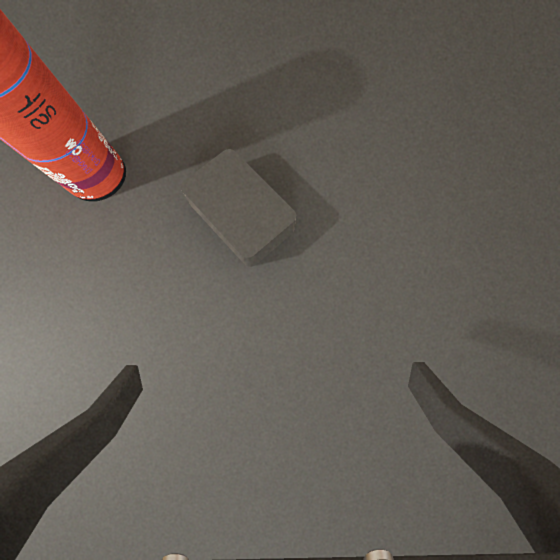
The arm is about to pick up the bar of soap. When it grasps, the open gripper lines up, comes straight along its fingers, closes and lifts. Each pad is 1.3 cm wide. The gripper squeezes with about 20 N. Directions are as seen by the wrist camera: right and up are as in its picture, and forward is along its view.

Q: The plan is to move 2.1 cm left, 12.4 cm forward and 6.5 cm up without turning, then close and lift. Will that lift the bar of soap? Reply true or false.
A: false
